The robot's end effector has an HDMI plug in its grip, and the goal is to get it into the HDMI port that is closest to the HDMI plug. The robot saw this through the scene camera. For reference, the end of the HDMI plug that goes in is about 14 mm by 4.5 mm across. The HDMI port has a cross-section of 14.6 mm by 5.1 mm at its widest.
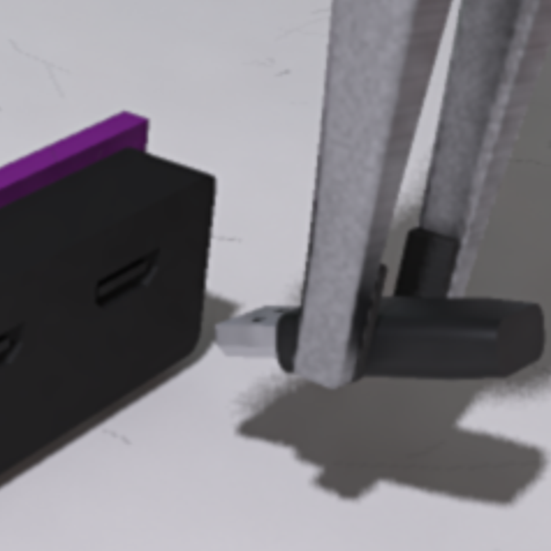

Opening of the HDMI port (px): [127, 281]
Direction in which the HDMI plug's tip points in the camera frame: [-0.80, 0.00, 0.59]

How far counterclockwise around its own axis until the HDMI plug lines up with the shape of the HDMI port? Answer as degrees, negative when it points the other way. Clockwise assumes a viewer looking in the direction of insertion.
10.2

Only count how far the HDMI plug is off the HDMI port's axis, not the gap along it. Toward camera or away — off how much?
1.0 mm away from the camera.

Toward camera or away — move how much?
1.0 mm toward the camera.

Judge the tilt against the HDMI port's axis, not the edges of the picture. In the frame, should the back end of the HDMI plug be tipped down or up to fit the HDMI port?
down
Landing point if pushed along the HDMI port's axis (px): [128, 288]
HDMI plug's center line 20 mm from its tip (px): [386, 336]
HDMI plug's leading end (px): [241, 331]
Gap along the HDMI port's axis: 17.7 mm

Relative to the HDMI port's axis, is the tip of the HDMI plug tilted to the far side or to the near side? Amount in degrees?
4.3° to the far side
